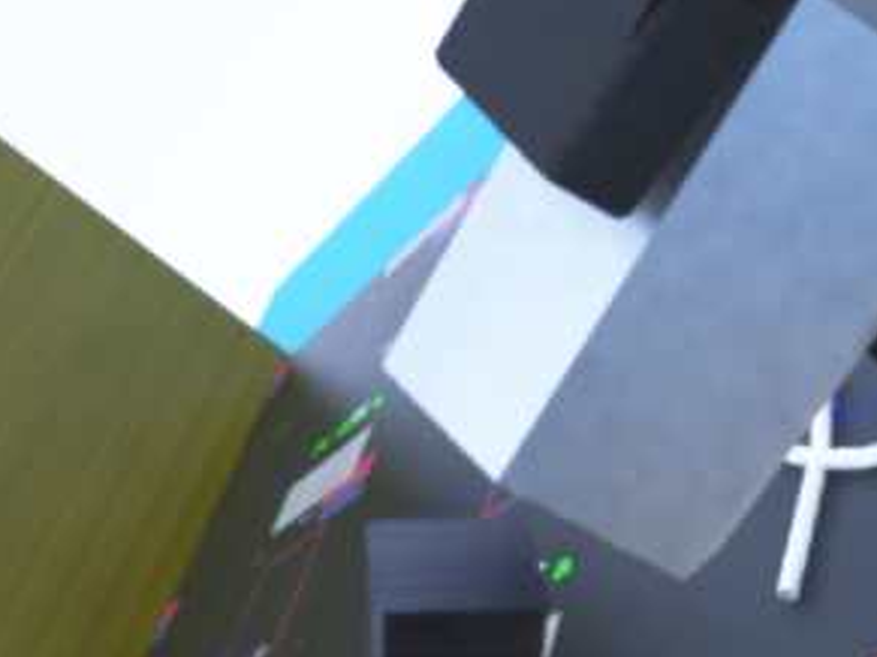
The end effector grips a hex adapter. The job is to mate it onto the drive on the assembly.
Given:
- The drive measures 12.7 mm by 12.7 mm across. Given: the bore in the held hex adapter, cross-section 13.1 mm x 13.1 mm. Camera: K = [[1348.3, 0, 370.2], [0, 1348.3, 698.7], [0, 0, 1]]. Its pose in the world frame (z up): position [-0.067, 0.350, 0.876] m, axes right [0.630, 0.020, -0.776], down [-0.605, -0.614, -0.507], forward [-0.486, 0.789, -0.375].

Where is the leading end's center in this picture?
(557, 463)

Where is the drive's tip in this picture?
(454, 562)

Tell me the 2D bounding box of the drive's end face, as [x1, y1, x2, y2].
[364, 517, 552, 612]

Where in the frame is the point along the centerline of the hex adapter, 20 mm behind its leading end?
(720, 211)

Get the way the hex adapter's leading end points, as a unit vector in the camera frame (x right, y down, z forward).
[-0.48, 0.76, 0.43]

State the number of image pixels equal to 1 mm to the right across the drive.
13.4

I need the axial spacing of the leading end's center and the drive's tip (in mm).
7.1 mm

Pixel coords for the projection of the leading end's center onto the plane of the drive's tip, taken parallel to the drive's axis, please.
(548, 546)

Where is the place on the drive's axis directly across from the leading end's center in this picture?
(458, 477)

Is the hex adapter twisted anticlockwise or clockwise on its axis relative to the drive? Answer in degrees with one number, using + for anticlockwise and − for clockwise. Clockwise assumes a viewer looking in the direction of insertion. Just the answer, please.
-2

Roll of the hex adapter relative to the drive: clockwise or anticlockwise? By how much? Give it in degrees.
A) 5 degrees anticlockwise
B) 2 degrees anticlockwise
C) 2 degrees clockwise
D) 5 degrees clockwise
C

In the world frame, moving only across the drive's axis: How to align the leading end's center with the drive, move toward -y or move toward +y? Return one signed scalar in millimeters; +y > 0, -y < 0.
-2.4

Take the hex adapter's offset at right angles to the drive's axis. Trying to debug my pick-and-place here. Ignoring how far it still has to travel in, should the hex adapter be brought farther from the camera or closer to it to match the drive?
Closer

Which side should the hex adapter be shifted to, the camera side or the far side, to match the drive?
The camera side, 3.1 mm.

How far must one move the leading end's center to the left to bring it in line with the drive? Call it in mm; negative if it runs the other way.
7.0

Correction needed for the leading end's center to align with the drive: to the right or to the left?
left

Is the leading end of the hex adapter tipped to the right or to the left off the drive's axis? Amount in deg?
left, 27 degrees

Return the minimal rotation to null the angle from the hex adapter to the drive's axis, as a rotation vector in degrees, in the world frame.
[5, -28, -7]

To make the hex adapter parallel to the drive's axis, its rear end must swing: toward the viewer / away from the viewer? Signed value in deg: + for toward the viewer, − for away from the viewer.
12

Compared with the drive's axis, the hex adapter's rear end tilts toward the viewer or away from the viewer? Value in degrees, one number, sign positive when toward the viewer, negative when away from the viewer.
-12

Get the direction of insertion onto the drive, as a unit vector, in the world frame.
[-0.78, 0.00, -0.62]

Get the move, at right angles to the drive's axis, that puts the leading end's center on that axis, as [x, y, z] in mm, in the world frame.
[-4.5, -2.4, 5.7]
